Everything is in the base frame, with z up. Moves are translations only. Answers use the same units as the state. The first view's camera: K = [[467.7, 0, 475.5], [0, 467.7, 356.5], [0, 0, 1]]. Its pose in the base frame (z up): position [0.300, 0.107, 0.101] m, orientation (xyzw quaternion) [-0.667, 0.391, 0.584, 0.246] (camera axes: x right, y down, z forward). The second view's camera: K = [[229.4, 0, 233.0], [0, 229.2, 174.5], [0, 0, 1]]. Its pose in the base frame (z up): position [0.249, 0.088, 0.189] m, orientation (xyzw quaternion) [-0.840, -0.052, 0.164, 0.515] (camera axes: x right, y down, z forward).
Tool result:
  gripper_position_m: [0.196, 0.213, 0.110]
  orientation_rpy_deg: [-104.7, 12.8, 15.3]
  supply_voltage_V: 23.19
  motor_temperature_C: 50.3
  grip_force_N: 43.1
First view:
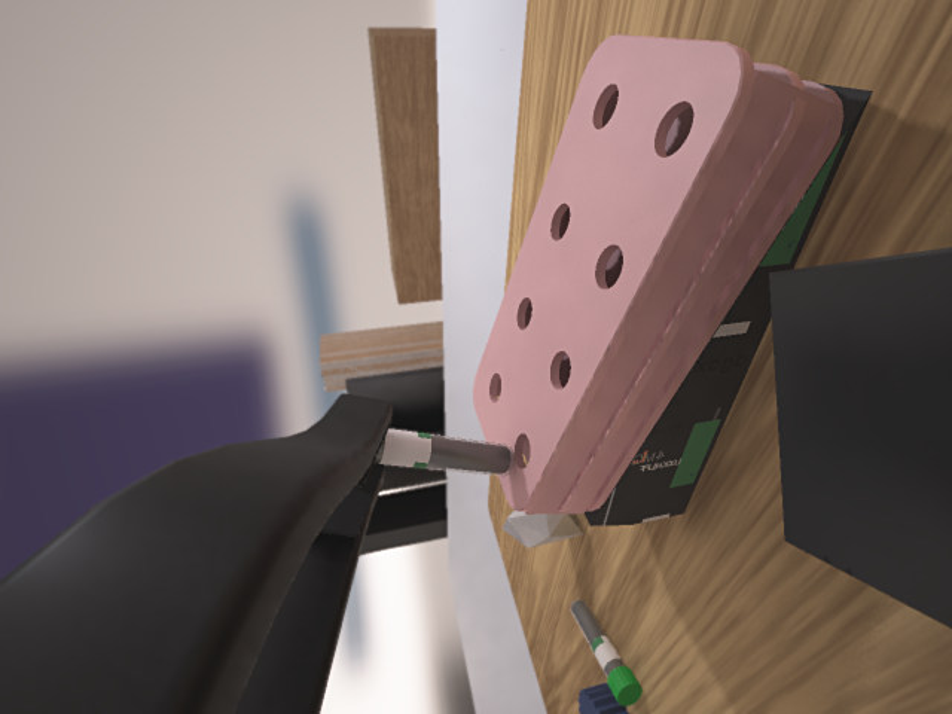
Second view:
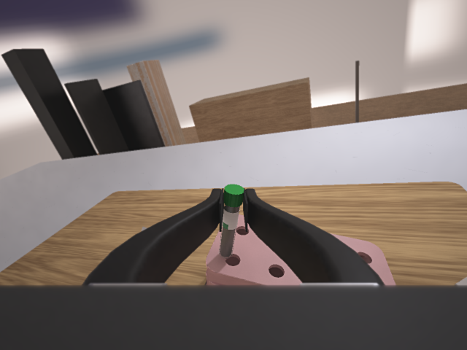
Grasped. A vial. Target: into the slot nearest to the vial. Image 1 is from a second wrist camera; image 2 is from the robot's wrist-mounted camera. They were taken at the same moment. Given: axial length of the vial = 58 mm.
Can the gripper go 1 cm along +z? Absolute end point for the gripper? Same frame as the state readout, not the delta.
[0.196, 0.213, 0.120]
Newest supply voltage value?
23.19 V
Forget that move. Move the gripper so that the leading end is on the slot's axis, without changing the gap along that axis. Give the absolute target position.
[0.202, 0.211, 0.108]
